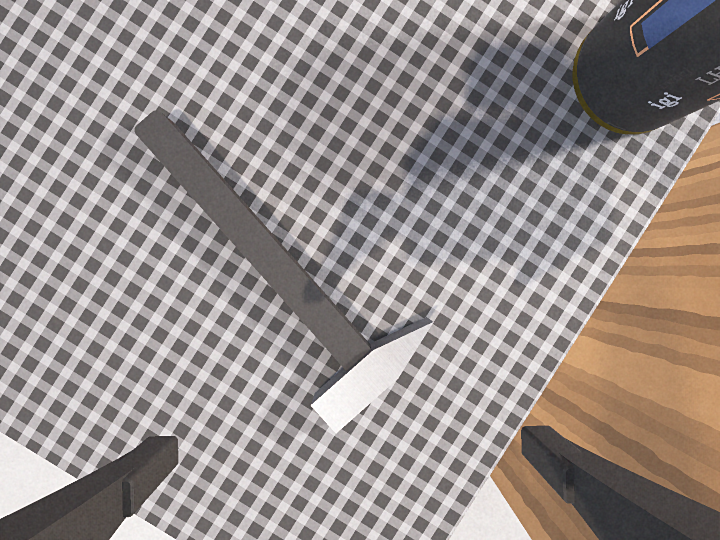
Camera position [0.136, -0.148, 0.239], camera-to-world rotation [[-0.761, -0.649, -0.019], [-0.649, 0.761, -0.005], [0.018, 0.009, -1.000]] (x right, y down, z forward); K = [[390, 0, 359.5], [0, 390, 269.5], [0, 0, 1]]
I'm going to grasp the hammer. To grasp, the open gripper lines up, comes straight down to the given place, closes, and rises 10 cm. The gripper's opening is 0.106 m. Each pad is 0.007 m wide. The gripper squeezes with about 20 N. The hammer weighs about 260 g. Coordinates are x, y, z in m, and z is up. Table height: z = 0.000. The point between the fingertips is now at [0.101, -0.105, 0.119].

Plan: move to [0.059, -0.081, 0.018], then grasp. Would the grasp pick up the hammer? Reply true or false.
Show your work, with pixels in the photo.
Open fingertips: [286, 446] and [472, 441]
Their height above the table: 0.018 m
Way in: clear.
Between the pads: nothing. They close 0.005 m to the side of it.
Answer: false

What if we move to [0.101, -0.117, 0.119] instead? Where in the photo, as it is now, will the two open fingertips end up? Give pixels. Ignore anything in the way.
[203, 421] and [544, 412]
